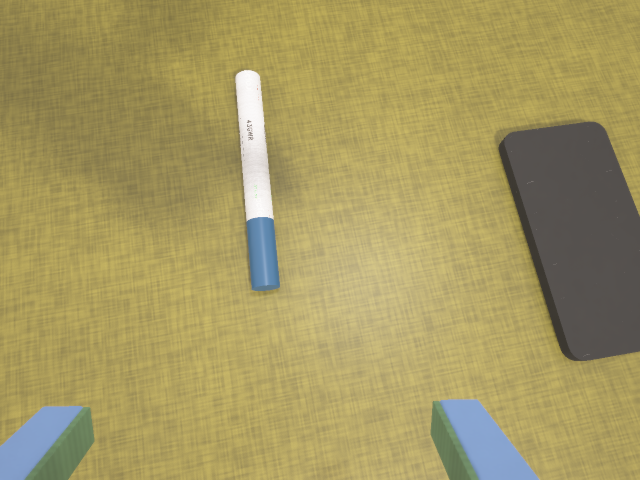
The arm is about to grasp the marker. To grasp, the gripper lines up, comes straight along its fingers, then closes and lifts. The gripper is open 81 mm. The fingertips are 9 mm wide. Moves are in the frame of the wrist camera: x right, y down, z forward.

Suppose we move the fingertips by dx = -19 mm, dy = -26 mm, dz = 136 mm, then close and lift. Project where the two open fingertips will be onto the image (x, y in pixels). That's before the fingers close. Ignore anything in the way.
(187, 272) and (334, 271)

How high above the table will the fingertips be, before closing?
17 mm

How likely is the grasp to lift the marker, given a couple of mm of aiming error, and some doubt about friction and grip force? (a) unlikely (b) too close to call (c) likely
a

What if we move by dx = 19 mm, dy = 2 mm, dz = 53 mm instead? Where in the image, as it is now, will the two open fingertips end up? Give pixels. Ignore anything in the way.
(222, 368) and (445, 364)

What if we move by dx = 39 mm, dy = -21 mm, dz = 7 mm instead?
(261, 329) and (574, 325)

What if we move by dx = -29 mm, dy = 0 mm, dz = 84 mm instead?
(127, 341) and (315, 339)
